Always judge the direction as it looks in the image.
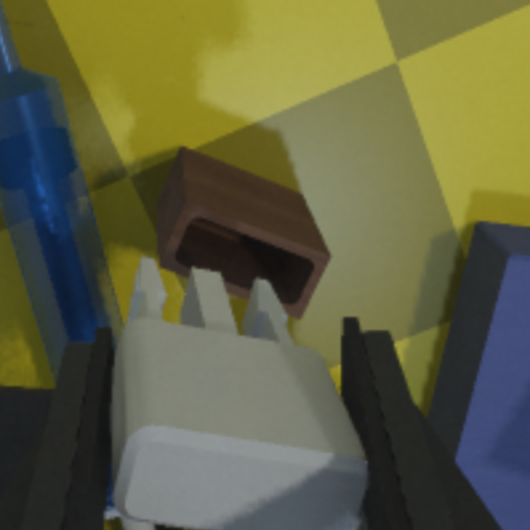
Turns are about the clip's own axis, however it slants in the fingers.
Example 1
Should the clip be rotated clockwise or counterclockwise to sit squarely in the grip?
counterclockwise
